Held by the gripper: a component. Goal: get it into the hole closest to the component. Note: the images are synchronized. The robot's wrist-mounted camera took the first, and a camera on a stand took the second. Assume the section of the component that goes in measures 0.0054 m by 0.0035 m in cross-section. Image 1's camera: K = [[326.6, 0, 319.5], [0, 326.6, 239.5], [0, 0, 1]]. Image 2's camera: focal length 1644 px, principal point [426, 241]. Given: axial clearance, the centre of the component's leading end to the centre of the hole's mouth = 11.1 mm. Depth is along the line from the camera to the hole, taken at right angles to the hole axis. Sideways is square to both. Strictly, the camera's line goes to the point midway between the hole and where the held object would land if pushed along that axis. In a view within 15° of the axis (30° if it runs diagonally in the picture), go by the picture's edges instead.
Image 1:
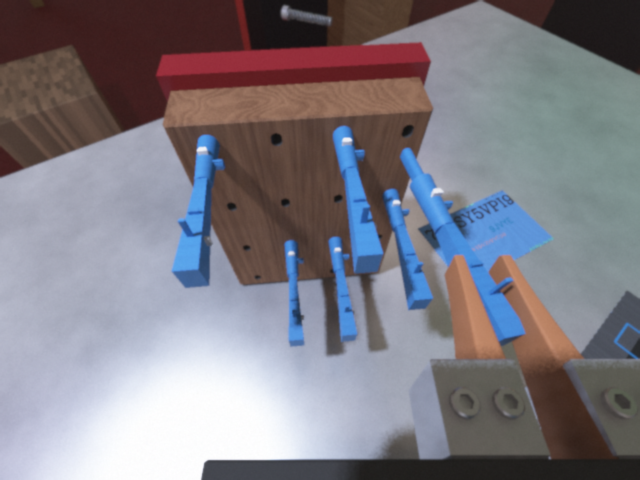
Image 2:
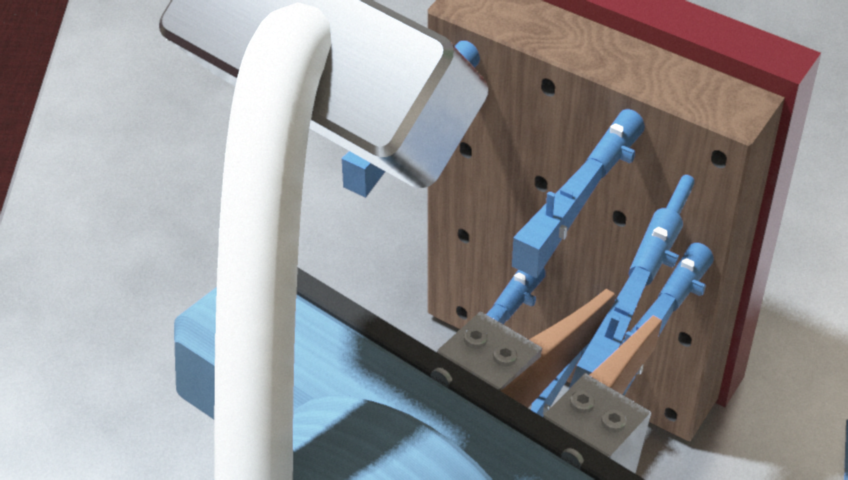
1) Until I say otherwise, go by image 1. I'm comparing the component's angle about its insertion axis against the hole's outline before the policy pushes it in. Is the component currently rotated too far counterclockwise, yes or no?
No.

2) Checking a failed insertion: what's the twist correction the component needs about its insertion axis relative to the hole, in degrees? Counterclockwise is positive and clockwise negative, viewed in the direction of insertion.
8°

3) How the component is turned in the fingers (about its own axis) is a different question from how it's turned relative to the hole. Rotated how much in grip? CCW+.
-8°

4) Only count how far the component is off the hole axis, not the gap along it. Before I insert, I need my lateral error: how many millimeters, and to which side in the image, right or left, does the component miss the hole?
3 mm, left

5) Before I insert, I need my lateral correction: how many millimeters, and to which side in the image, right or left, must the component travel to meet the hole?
3 mm, right

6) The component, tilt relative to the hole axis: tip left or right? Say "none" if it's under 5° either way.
Left

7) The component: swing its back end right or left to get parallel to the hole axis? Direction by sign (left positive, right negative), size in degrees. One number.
6

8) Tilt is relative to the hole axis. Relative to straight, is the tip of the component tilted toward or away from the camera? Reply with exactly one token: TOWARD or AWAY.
TOWARD

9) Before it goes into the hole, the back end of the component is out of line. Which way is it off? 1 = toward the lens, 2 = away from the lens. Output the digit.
2
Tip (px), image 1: [405, 153]
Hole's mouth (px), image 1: [407, 131]
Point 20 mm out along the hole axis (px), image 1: [421, 169]
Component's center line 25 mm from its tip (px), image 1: [432, 205]
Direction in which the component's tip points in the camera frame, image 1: [-0.22, -0.82, 0.52]
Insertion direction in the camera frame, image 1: [-0.09, -0.84, 0.54]
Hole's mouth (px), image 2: [718, 159]
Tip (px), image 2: [687, 182]
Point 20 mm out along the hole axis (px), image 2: [683, 207]
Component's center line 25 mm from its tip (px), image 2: [653, 249]
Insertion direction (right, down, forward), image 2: [0.53, -0.63, 0.56]
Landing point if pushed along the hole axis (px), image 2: [706, 156]
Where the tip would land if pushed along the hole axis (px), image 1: [398, 133]
